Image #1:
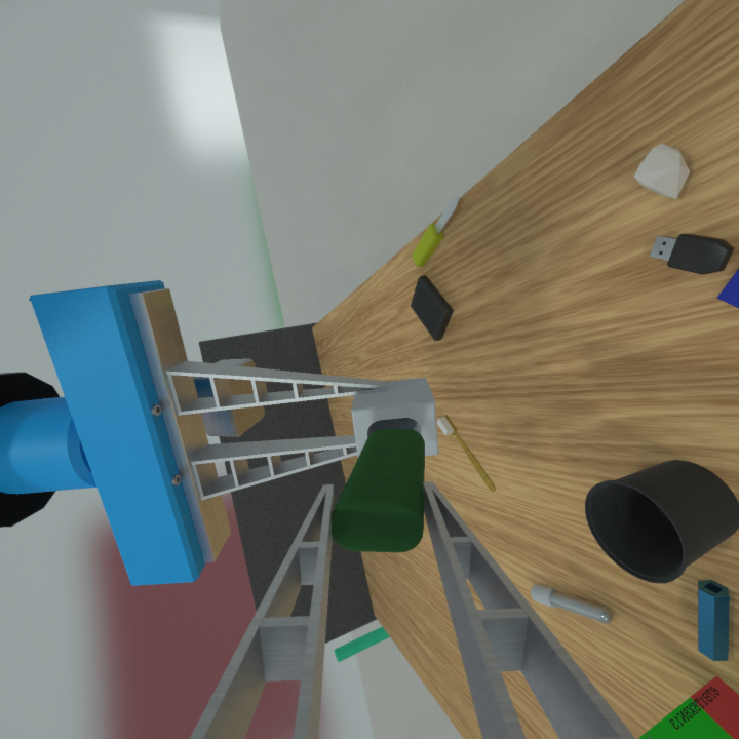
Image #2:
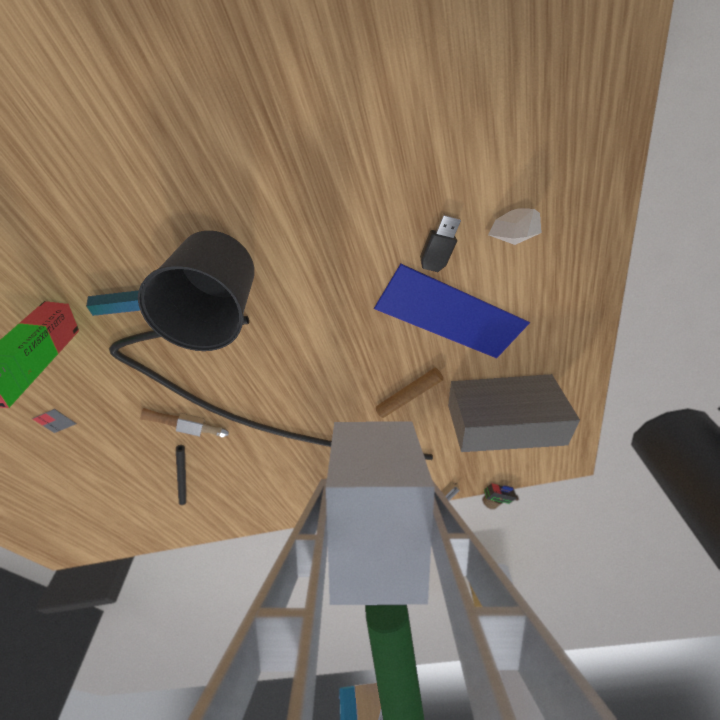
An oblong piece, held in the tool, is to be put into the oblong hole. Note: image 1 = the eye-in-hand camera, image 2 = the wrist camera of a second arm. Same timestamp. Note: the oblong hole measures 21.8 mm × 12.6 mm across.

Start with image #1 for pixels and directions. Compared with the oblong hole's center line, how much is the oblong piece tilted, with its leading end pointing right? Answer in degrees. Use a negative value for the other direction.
6
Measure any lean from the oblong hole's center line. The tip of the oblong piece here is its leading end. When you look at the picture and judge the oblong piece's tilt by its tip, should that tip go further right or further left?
The tip should go further left.
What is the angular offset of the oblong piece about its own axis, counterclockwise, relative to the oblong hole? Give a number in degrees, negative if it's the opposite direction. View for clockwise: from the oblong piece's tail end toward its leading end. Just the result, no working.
-2
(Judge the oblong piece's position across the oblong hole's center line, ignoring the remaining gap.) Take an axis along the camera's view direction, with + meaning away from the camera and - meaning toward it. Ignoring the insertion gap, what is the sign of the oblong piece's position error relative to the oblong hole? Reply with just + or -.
-
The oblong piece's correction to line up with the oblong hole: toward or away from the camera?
Away
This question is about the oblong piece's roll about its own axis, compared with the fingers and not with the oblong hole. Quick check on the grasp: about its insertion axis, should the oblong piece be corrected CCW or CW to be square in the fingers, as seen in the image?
CW
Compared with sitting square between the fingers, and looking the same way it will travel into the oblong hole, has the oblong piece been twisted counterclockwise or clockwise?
counterclockwise
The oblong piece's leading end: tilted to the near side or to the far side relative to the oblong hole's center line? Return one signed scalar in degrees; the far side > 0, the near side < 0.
8
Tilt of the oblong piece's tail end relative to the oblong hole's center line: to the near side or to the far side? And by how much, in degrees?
8 degrees to the near side
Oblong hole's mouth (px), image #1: (394, 433)
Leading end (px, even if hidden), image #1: (395, 444)
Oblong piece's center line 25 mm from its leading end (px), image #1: (388, 473)
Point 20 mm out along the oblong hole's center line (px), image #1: (396, 458)
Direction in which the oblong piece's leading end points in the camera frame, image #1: [0.16, -0.15, 0.98]
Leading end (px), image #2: (384, 599)
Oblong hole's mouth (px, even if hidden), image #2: (375, 555)
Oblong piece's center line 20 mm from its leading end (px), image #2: (394, 658)
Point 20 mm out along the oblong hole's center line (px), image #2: (374, 612)
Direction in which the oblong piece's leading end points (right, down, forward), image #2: [-0.15, -0.98, -0.16]
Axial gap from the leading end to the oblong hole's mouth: 15 mm
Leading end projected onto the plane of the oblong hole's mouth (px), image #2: (385, 555)
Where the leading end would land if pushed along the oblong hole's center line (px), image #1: (393, 426)
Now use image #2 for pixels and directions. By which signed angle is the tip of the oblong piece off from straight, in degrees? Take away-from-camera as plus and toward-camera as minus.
+6°
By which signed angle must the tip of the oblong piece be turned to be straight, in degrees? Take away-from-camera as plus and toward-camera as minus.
-6°
